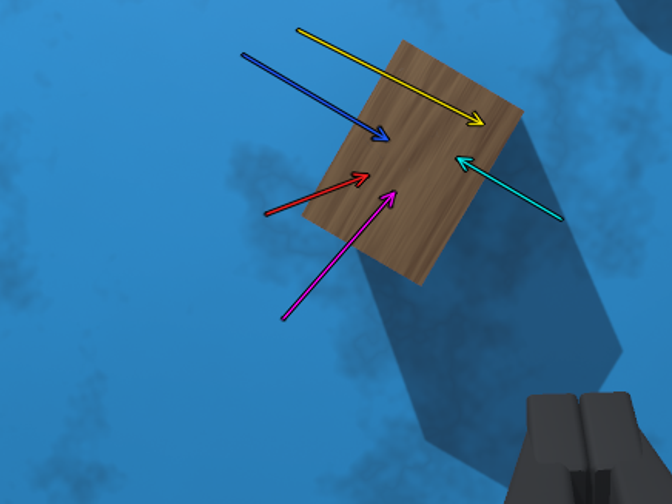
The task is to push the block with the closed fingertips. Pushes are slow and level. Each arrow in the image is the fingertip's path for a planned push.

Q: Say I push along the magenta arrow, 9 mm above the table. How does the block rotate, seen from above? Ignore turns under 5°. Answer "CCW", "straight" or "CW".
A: straight
